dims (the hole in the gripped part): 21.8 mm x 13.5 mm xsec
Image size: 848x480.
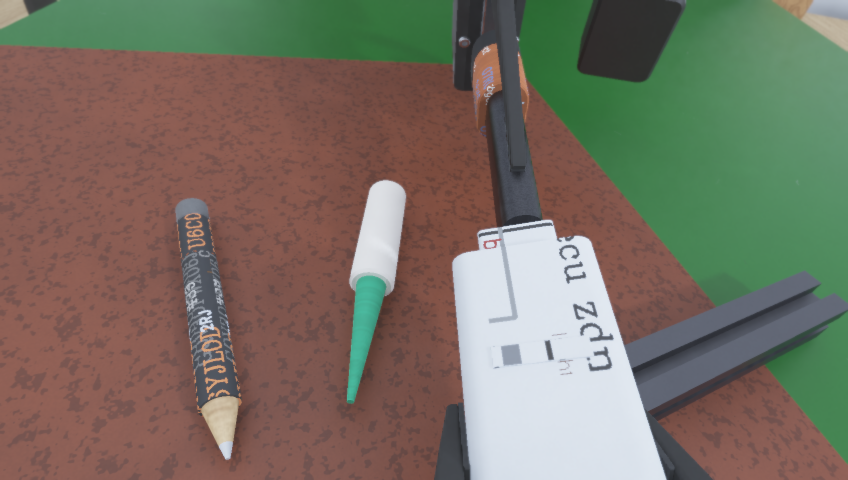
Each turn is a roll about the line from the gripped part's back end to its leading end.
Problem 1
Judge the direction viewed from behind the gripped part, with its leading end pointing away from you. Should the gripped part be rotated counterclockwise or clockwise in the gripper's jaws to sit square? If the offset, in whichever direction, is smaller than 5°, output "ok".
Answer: Clockwise

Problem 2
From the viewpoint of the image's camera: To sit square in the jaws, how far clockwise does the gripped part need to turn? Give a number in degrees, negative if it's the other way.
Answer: +11

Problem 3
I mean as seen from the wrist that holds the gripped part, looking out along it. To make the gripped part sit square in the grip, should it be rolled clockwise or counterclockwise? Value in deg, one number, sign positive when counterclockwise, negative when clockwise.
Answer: -11
